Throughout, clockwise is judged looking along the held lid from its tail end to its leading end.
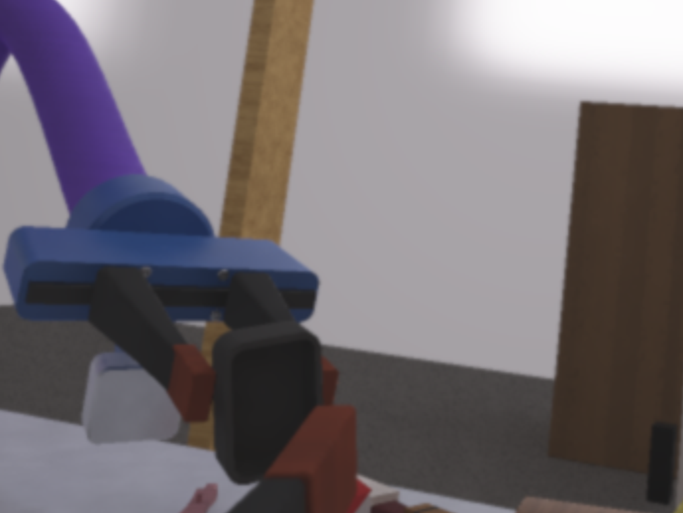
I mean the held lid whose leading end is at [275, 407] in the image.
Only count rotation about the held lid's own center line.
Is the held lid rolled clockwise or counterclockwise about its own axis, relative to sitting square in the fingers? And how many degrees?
11° clockwise
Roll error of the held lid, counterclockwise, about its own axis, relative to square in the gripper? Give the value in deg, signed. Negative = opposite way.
-11
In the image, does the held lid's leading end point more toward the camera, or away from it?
Toward
